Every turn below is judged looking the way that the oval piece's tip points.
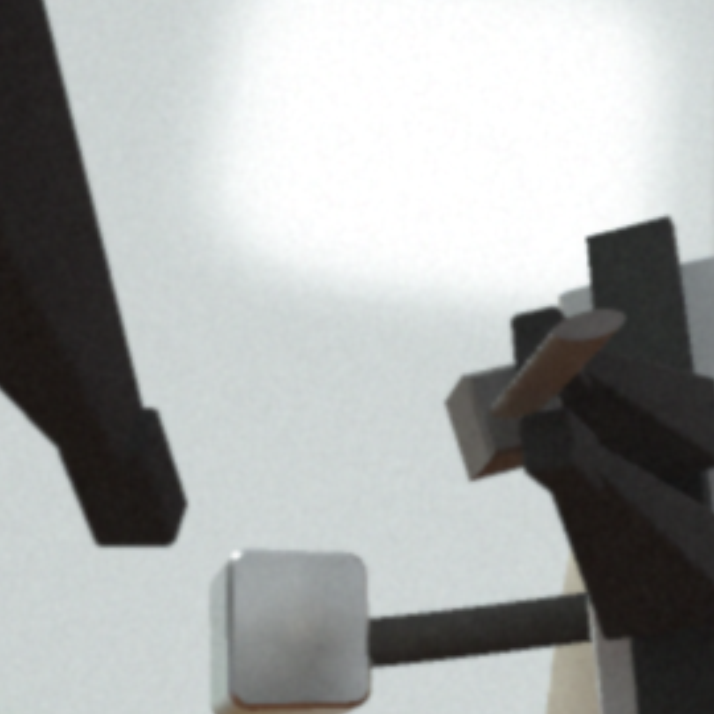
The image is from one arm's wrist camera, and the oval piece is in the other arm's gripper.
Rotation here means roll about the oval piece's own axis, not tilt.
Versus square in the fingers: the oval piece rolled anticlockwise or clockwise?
Clockwise
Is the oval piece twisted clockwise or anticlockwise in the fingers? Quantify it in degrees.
Clockwise, 15 degrees
